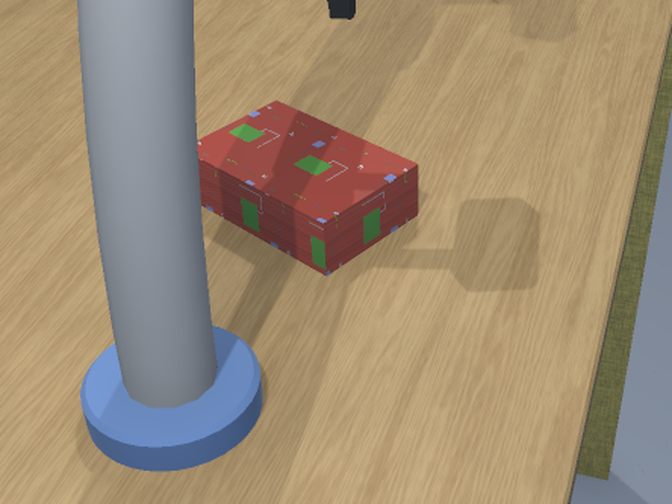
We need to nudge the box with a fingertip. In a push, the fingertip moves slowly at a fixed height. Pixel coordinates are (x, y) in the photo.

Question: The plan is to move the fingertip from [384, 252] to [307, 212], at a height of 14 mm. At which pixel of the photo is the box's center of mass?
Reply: [299, 181]

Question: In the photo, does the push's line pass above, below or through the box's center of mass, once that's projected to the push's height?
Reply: Below it

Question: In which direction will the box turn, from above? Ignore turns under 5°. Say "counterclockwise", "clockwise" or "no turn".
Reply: clockwise
